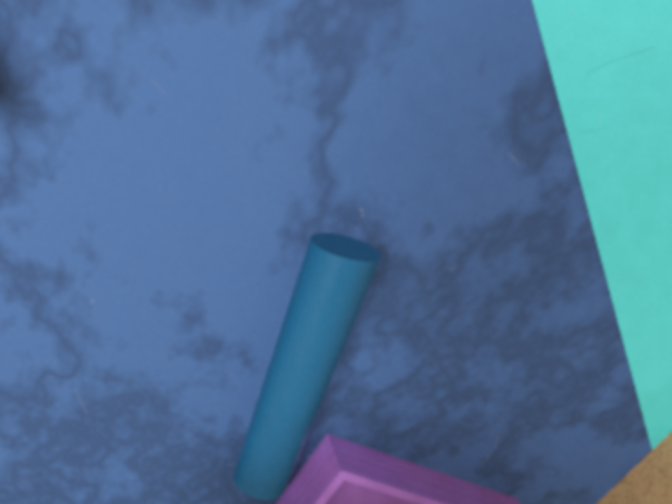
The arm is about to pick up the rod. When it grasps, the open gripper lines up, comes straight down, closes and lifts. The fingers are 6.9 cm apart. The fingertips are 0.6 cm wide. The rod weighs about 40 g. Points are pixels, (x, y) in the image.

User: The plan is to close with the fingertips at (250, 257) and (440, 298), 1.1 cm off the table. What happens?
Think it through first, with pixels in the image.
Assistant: Way in: clear.
The fingers overlap it by 1.3 cm from their tips.
Width at the pads: 2.3 cm
Once gripped, the pads press on it head-on.
Weight: about 40 g
Center of mass: (296, 381), 4.2 cm horizontally from the middle of where it's gripped
The pads can hold that.
Answer: It's held firmly, and lifts cleanly.
